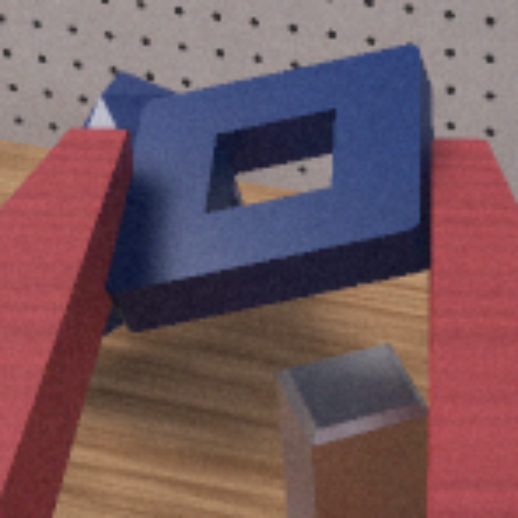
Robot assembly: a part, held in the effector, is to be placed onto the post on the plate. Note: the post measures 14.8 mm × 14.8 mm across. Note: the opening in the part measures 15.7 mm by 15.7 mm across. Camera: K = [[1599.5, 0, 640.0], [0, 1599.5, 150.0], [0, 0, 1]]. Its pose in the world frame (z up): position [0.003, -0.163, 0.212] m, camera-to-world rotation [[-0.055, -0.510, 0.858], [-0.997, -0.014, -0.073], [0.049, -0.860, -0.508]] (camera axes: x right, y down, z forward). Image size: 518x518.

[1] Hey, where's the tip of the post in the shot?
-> [352, 385]
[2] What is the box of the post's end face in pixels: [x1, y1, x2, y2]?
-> [287, 343, 418, 429]
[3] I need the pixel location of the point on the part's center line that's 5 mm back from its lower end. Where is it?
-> [277, 171]
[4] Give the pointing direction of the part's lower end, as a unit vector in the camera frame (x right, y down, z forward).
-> [0.18, 0.76, 0.63]
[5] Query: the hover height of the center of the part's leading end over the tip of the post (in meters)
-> 0.0137 m
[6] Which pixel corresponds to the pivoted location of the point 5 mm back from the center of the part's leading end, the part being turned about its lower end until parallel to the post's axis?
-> [287, 167]
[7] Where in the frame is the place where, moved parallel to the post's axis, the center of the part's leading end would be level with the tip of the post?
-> [296, 289]
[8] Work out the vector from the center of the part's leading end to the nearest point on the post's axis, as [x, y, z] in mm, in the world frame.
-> [-19.7, -9.2, 0.0]
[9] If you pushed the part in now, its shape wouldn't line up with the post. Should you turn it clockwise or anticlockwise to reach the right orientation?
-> Turn it anticlockwise.
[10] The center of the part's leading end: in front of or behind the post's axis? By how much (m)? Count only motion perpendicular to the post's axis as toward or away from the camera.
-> Behind, 0.0209 m
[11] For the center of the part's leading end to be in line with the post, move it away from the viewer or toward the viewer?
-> Toward
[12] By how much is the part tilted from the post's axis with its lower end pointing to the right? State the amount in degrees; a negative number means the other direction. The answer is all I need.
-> 15
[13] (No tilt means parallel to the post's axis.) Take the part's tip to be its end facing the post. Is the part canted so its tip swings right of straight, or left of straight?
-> Right
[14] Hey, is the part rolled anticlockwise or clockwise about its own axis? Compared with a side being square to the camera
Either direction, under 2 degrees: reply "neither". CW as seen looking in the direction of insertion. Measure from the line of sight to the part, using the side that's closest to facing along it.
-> Clockwise
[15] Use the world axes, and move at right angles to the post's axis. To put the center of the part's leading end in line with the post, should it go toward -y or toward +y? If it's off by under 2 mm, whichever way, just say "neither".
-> -y
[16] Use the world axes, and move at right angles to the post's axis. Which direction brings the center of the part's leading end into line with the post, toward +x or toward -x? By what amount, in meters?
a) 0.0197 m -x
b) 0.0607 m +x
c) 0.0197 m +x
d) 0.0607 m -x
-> a
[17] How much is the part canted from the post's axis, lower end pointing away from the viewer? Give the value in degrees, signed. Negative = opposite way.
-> 6
